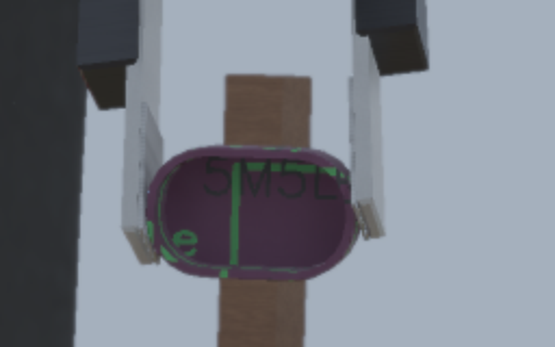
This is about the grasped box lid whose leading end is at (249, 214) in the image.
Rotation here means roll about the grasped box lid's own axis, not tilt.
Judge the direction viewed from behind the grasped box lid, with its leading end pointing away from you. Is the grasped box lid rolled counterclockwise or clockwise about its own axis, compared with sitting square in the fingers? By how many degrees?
9° counterclockwise
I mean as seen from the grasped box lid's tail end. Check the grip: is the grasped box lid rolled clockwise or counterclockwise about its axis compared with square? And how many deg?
9° counterclockwise
